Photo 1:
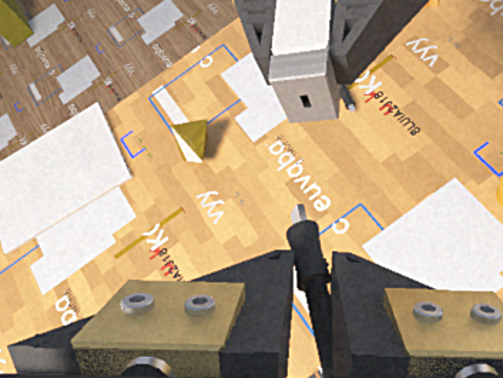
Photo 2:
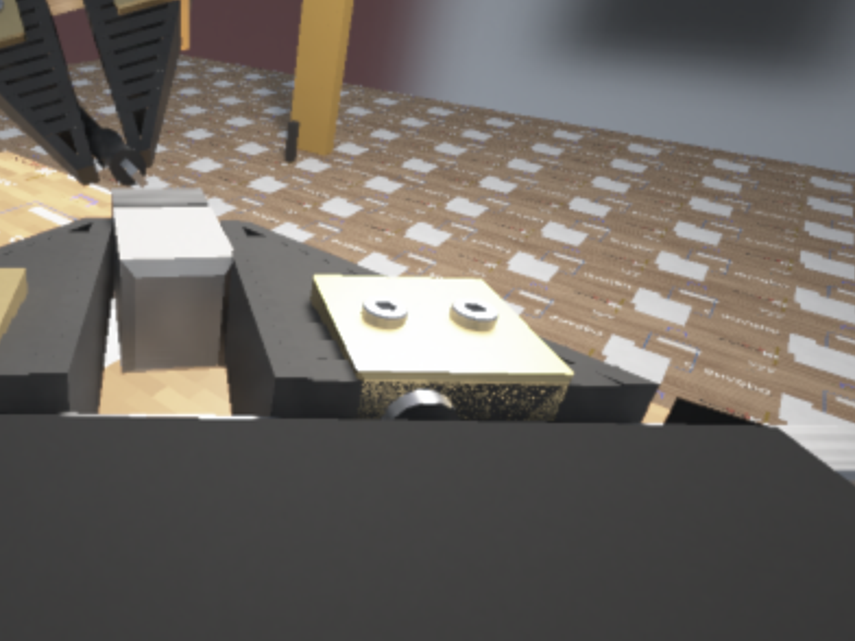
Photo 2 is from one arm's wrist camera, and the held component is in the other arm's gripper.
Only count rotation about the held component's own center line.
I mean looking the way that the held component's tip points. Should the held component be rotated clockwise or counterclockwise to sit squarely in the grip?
counterclockwise

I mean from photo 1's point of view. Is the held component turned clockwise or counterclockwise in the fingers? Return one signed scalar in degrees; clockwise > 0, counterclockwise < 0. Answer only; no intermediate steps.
+22

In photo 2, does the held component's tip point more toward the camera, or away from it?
toward

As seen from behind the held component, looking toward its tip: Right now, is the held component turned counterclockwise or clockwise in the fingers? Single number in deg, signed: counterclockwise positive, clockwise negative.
-22

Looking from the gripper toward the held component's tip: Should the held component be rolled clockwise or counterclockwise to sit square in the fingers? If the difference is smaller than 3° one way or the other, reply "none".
counterclockwise
